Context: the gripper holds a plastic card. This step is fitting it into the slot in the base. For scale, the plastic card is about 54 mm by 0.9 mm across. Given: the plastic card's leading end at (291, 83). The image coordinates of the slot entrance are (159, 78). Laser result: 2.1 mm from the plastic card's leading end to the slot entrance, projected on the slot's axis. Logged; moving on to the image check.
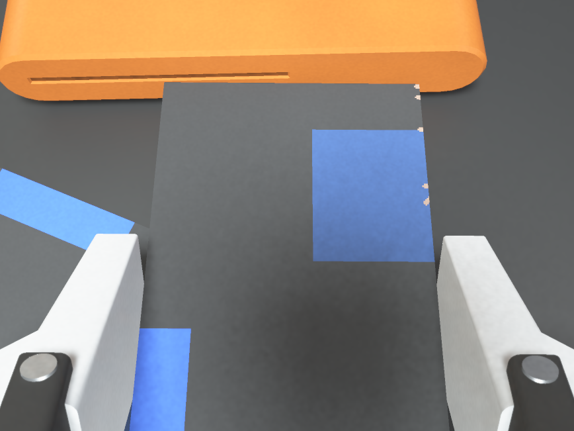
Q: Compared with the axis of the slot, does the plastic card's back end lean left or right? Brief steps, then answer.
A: Tip at (291, 83)
50 mm back along its center line: (290, 314)
If it were straight, that would be at (300, 314)
The difference has a component of 9.9 px left
At about 5.47 px/mm, that's 9.9 / 5.47 = 1.8 mm
Its back end leans asin(1.8 / 50) = 2° that way, so its tip points right
=> left

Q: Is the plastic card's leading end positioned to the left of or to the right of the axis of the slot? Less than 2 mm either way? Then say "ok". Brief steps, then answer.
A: Tip at (291, 83), slot at (159, 78)
Gap along the axis ≈ 2.1 mm
Pushed straight in, it lands at (291, 75)
Its miss has a component of 131.5 px right
Scale that way ≈ 4.72 px/mm
Offset = 131.5 / 4.72 = 27.9 mm
=> right
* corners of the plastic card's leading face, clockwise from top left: (170, 81), (412, 83), (411, 85), (171, 84)
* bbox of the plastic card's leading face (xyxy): [170, 81, 412, 85]
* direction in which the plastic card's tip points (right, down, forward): [0.00, -0.91, 0.42]
